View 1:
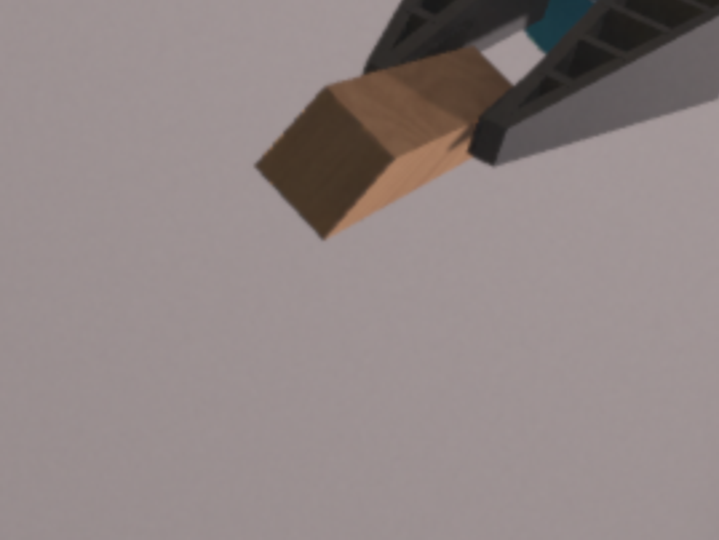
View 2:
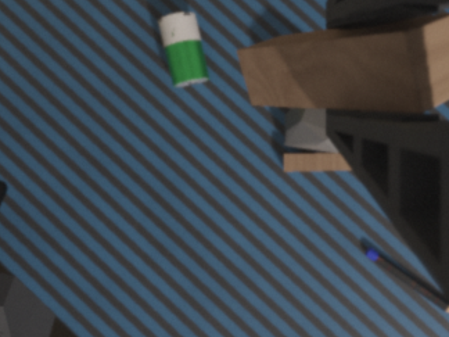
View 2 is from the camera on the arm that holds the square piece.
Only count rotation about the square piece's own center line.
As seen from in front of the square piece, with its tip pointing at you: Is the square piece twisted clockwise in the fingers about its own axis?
Yes
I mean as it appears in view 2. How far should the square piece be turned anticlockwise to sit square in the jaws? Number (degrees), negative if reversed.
-18
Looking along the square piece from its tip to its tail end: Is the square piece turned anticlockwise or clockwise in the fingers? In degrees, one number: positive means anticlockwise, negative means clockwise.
-18
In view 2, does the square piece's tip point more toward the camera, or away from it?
Away
